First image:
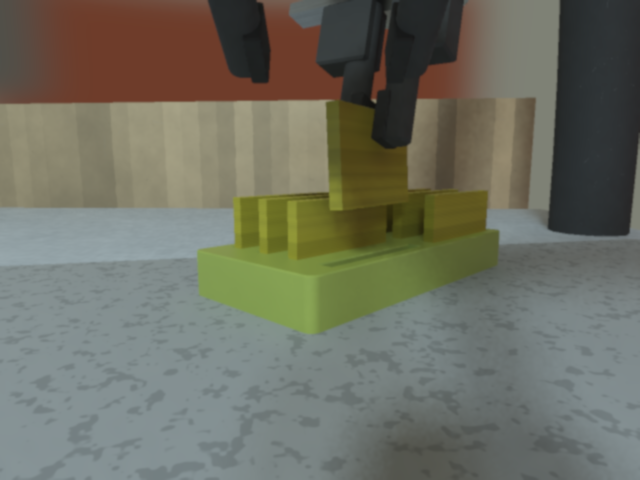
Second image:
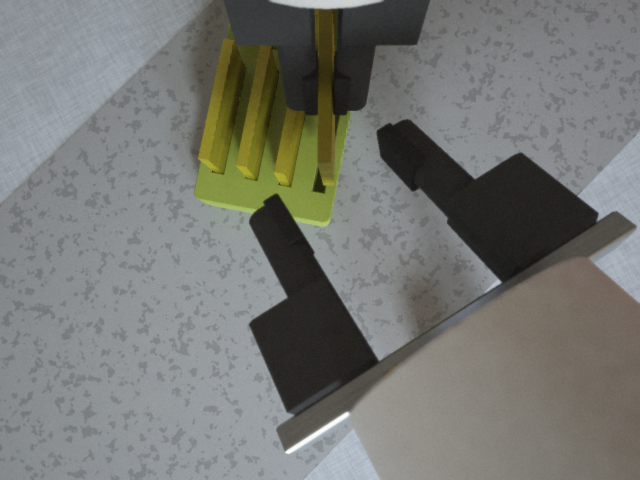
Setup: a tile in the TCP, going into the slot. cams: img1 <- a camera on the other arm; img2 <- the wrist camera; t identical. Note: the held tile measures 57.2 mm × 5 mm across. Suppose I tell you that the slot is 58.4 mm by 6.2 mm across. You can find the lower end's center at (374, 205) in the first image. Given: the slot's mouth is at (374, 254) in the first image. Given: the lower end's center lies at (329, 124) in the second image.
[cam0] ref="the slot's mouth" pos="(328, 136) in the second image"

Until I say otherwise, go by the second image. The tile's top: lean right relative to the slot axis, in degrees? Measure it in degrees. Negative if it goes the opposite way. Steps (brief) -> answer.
Lower end at (329, 124)
30 mm back along its center line: (325, 92)
If it were straight, that would be at (330, 93)
The difference has a component of 4.5 px left
At about 2.67 px/mm, that's 4.5 / 2.67 = 1.7 mm
Its top leans asin(1.7 / 30) = 3° that way, so its lower end points right
Answer: -3

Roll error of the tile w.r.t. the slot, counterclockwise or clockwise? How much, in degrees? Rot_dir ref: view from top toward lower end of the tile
11° counterclockwise
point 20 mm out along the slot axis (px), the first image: (375, 204)
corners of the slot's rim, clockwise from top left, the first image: (318, 264), (408, 244), (420, 245), (331, 266)
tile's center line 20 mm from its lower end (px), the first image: (372, 154)
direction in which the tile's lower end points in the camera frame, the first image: [0.04, 0.99, 0.12]
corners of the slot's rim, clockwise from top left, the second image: (333, 80), (345, 82), (324, 192), (312, 190)
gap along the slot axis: 19.5 mm
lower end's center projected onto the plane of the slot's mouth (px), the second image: (328, 138)
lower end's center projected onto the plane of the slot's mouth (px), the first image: (373, 254)
